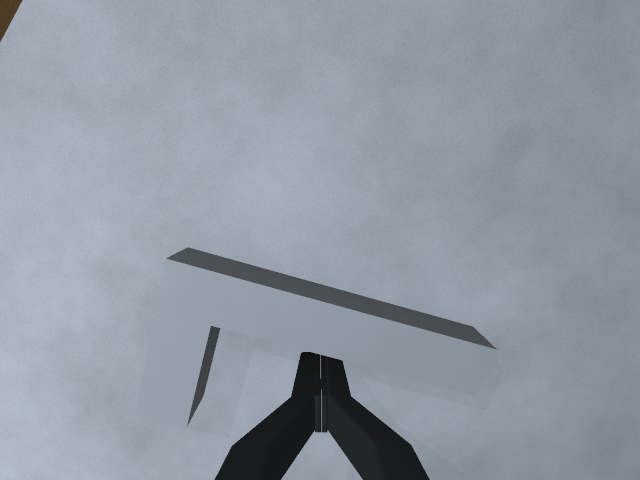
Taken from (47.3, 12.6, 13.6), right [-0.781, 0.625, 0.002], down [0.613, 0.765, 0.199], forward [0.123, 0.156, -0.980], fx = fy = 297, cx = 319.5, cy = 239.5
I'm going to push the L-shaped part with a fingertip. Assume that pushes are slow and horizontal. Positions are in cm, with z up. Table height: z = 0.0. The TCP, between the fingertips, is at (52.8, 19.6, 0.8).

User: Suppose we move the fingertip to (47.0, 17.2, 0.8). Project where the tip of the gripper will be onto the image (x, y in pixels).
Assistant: (387, 256)

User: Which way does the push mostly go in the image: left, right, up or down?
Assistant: up

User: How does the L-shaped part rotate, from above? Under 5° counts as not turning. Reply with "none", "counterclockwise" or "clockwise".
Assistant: counterclockwise

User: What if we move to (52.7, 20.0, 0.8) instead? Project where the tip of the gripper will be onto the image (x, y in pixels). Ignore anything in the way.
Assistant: (327, 372)

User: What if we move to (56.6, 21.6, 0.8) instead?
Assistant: (286, 436)
